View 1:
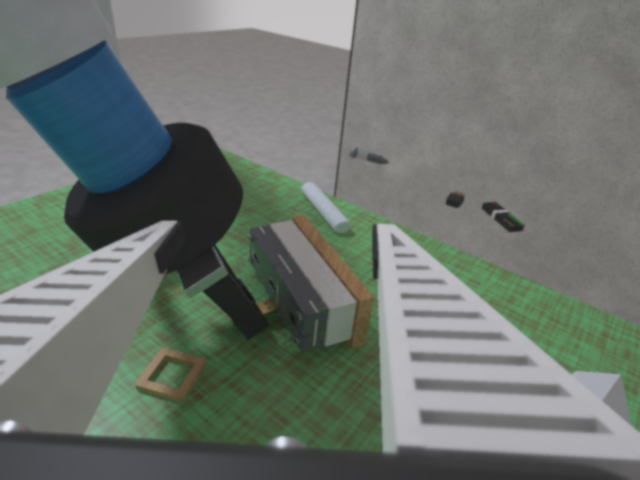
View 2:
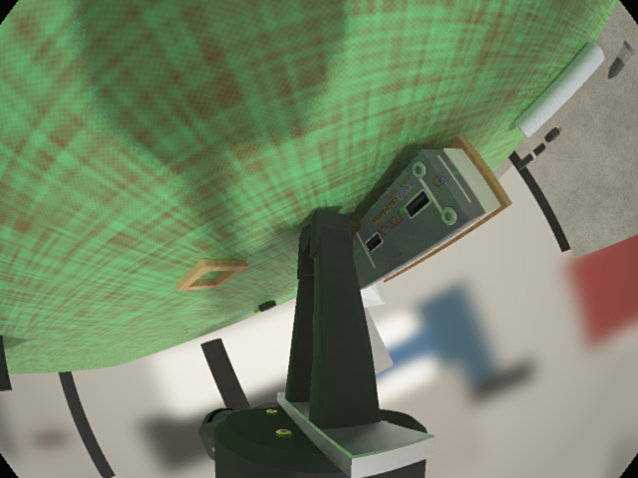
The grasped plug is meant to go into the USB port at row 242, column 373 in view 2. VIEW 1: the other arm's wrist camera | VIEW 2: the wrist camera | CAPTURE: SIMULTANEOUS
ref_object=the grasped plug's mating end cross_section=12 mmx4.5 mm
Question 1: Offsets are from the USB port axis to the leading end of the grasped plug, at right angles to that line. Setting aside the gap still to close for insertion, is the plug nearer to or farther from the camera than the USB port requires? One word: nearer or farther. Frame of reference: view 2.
farther

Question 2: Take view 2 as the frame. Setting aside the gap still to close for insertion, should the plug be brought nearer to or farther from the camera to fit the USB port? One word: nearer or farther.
nearer

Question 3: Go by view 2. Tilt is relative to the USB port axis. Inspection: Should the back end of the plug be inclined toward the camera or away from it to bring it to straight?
The back end should be inclined 4° toward the camera.

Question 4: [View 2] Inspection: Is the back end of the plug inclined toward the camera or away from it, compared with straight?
The back end is inclined 4° away from the camera.

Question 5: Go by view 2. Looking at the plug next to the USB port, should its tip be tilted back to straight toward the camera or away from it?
Its tip should be tilted back away from the camera.

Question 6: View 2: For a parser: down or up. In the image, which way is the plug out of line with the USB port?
up

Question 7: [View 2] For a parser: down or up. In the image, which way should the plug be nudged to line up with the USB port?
down

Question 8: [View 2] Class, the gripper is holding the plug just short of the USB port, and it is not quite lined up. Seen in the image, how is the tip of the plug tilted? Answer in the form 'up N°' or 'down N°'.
down 4°

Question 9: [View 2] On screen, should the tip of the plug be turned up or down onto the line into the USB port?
up
